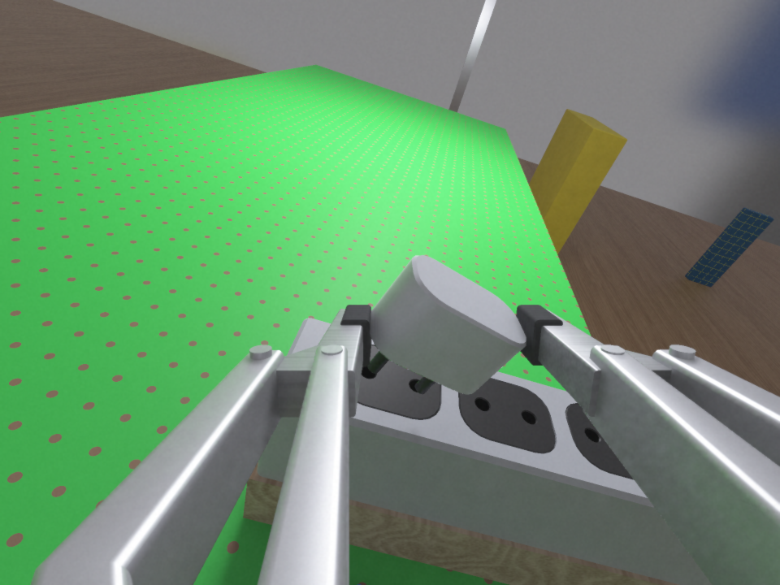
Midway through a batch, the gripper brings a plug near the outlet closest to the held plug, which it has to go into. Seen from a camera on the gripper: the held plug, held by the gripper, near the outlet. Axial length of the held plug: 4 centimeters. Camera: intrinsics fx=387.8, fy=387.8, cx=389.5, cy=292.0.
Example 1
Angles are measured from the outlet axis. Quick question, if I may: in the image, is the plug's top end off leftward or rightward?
It is off 16° rightward.

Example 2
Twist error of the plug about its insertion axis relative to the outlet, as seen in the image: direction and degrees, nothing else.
counterclockwise 7°

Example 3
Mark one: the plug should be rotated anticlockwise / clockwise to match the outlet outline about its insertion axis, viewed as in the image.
clockwise

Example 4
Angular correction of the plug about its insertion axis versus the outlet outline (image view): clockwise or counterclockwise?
clockwise

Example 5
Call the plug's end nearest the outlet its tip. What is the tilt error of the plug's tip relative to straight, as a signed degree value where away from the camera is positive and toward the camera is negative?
-8°

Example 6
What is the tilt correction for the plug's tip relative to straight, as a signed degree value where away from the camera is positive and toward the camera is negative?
+8°

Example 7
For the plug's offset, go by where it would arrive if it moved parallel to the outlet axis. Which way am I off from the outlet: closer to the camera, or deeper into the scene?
Closer to the camera.
